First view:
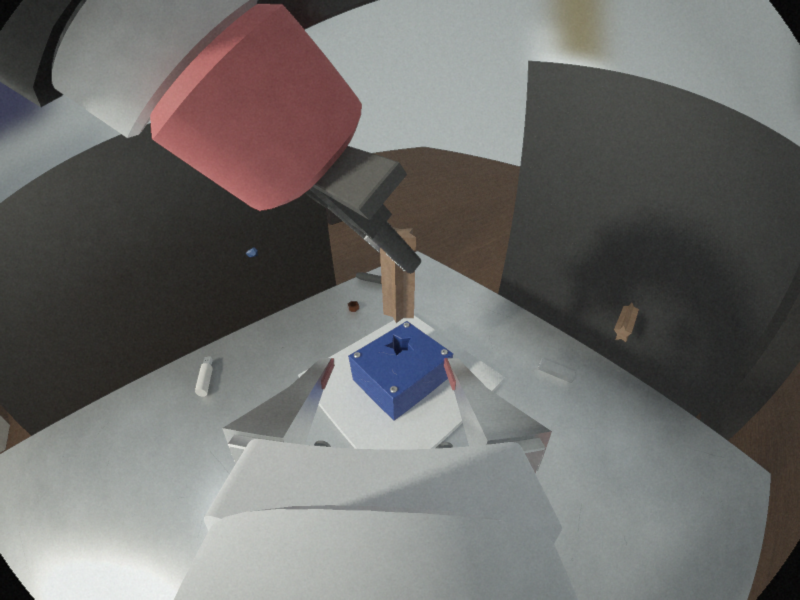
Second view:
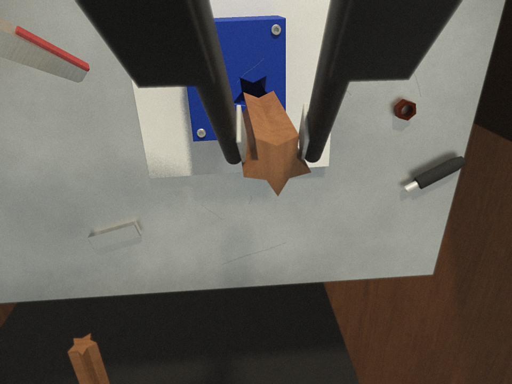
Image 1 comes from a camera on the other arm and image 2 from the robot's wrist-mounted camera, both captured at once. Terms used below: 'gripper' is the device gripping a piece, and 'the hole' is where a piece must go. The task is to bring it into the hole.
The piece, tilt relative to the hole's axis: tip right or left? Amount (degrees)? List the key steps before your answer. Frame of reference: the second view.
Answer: Tip at (259, 111)
50 mm back along its center line: (271, 147)
If it were straight, that would be at (271, 147)
The difference has a component of 0.5 px right
At about 2.62 px/mm, that's 0.5 / 2.62 = 0.2 mm
Its tail end leans asin(0.2 / 50) = 0° that way
Final answer: 0°
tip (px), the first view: (399, 313)
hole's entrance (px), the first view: (399, 344)
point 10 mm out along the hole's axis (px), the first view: (399, 335)
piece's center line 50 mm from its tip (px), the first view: (398, 255)
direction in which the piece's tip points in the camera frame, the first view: [0.02, 0.81, 0.58]
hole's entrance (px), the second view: (253, 95)
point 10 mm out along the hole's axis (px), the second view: (255, 99)
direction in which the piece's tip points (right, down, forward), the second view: [-0.09, -0.46, 0.88]
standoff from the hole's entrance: 34.2 mm
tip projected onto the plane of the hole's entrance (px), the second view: (253, 95)
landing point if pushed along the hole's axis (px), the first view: (399, 344)
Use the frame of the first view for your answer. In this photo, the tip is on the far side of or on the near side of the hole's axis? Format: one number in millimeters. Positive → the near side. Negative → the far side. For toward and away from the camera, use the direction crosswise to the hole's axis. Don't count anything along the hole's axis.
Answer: 0.0
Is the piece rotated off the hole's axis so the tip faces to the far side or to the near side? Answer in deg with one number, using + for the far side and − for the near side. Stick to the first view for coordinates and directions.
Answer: 0
